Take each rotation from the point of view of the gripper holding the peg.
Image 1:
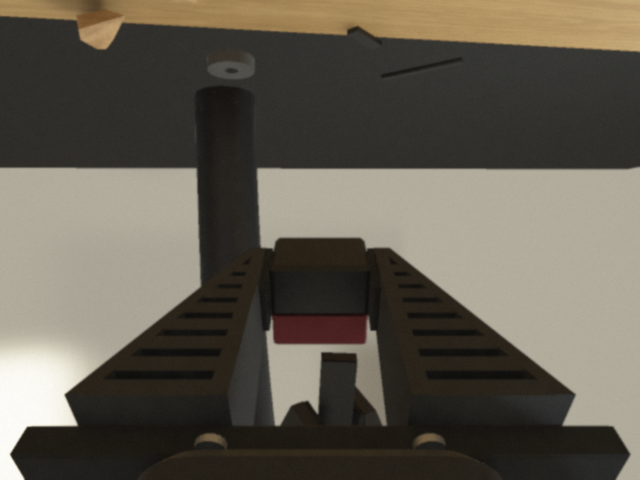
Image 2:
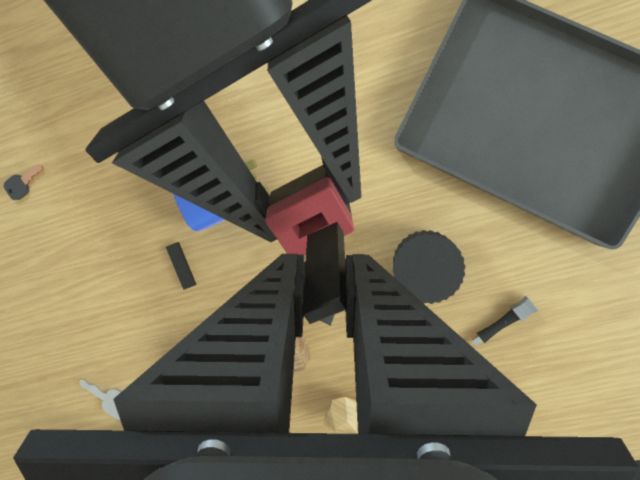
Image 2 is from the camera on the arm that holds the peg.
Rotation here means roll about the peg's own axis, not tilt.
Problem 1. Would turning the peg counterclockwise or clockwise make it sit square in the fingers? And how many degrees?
29° clockwise
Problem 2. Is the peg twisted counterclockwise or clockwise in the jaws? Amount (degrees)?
29° counterclockwise
